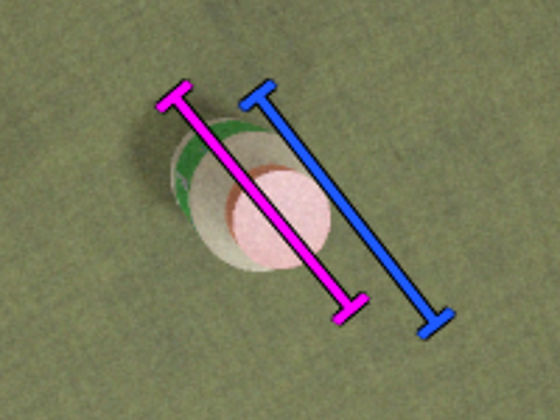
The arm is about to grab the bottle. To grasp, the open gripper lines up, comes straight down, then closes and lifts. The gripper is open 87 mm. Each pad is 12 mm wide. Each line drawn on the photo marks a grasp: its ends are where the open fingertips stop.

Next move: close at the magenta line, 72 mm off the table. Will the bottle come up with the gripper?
Yes.
